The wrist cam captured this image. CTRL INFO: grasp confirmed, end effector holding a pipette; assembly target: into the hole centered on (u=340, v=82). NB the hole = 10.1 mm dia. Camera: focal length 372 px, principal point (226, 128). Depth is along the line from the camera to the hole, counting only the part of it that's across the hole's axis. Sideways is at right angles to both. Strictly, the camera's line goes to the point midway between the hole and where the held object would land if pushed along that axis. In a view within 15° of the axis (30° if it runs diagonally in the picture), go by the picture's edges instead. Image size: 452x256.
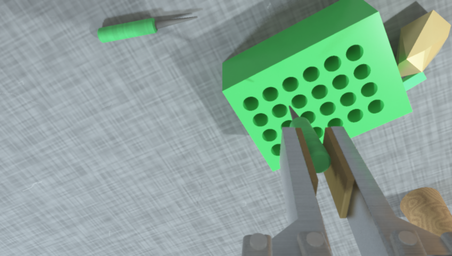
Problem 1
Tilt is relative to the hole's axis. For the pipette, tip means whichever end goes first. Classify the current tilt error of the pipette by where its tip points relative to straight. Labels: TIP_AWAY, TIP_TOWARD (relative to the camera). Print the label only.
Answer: TIP_AWAY

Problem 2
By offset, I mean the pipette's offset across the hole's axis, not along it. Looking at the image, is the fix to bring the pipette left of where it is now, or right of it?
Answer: The fix is to bring it right.

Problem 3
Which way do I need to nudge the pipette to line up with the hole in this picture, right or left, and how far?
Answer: Right, 31.4 mm

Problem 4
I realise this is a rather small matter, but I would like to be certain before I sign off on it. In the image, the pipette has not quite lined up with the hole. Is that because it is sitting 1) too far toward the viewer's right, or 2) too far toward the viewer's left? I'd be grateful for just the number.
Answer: 2

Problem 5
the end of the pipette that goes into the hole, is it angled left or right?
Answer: left
